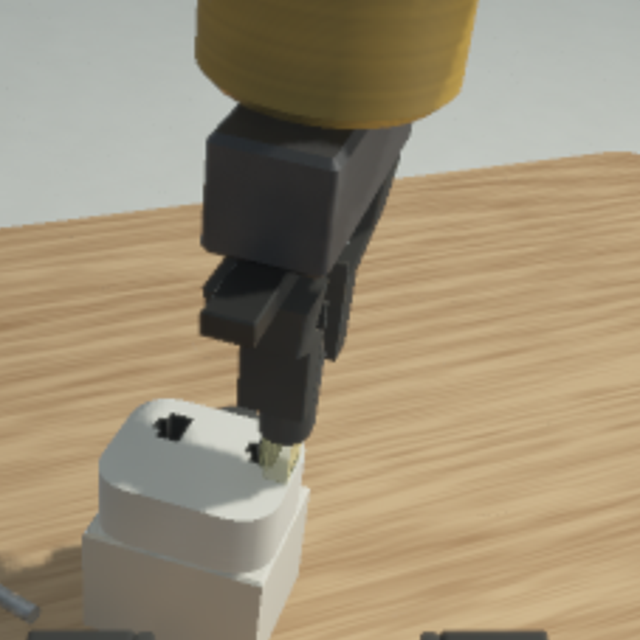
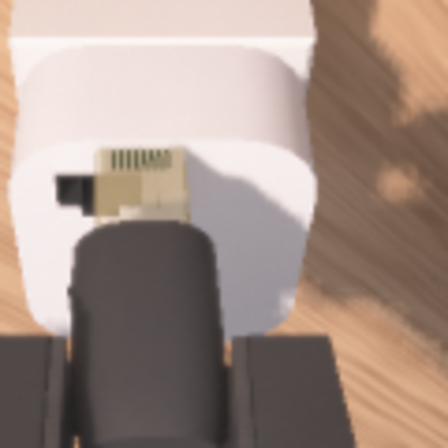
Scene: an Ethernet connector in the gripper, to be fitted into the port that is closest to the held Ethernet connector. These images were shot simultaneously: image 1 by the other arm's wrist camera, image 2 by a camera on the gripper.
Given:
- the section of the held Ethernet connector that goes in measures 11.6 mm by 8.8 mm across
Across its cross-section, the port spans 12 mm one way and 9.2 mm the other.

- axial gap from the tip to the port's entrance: 0.4 mm
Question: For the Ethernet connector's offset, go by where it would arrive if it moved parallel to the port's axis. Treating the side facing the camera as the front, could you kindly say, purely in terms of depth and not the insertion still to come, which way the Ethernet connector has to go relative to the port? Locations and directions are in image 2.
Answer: Toward the back
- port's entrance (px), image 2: x=98, y=190
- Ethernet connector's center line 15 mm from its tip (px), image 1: x=286, y=425
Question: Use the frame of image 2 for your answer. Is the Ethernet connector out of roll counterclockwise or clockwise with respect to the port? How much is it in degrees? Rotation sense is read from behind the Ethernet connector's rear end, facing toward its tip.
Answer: 0°
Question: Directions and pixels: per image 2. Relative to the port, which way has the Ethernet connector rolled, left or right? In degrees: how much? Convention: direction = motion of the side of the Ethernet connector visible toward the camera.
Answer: 0°
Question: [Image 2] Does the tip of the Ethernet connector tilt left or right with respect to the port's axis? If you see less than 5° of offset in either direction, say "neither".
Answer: neither
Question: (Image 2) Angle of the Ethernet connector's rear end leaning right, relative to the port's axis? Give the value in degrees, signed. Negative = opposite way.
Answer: 2
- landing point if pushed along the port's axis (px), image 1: x=280, y=469
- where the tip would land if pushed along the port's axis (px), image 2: x=140, y=162
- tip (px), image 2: x=140, y=164
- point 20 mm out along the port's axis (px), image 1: x=273, y=392
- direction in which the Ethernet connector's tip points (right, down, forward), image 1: [-0.10, 0.74, 0.67]
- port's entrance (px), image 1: x=266, y=451
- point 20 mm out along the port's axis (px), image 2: x=93, y=311
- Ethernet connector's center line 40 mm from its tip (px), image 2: x=151, y=435
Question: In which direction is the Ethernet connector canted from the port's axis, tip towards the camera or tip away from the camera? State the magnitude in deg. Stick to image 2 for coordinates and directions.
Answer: away, 1°
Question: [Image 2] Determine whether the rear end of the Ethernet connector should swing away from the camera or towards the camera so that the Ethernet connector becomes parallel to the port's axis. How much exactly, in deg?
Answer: away, 1°
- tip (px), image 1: x=281, y=468
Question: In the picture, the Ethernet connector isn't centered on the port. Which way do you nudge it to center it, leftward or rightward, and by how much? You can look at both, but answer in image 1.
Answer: Leftward, 4.4 mm
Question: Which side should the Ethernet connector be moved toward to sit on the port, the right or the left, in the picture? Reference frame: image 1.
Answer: left
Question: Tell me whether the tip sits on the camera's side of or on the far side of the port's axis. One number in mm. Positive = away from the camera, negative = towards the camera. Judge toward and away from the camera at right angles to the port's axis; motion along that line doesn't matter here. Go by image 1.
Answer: -7.1
